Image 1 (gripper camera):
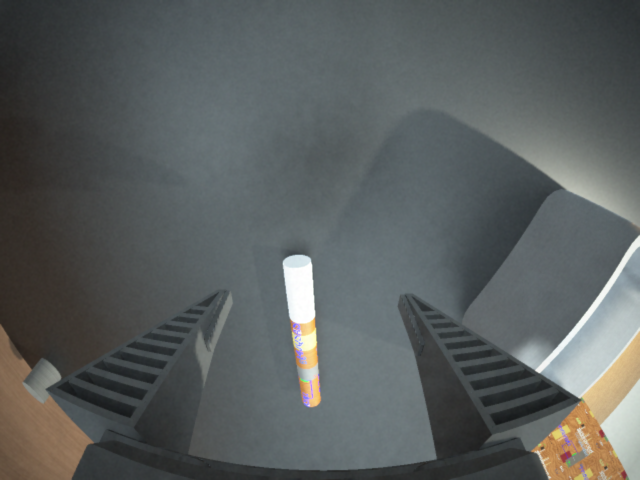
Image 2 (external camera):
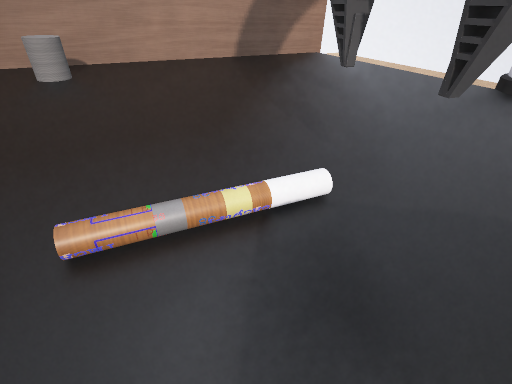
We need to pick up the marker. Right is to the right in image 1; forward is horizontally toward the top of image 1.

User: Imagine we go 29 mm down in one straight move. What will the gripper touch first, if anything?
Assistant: Nothing
